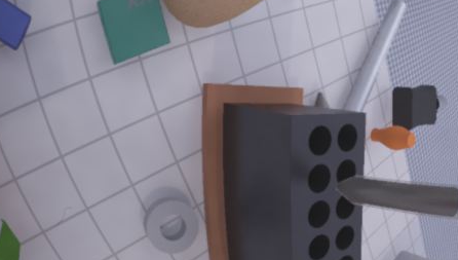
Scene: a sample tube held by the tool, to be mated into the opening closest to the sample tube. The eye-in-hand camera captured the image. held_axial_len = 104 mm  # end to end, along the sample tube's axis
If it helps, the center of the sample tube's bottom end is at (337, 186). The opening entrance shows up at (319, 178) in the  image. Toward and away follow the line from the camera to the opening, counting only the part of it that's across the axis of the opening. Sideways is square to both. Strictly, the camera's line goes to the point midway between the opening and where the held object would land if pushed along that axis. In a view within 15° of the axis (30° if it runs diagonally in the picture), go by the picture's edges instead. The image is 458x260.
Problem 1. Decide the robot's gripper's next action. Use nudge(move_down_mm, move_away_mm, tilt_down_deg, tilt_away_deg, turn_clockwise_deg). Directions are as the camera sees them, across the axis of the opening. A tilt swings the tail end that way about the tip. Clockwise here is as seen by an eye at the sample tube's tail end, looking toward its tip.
nudge(-0.9, -3.9, 6, 2, 0)

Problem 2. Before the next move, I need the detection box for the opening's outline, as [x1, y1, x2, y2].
[307, 163, 330, 193]

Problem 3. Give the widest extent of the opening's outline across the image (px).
30 px

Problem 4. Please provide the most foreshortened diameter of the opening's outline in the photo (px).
22 px

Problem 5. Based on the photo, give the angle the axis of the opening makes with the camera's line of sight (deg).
44 deg

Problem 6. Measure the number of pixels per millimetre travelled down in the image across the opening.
2.1

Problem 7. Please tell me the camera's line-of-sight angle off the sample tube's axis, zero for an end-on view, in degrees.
46 deg

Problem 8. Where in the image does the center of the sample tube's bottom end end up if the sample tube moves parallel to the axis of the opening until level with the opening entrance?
(324, 182)

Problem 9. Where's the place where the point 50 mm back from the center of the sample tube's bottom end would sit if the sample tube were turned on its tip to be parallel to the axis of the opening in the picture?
(433, 213)
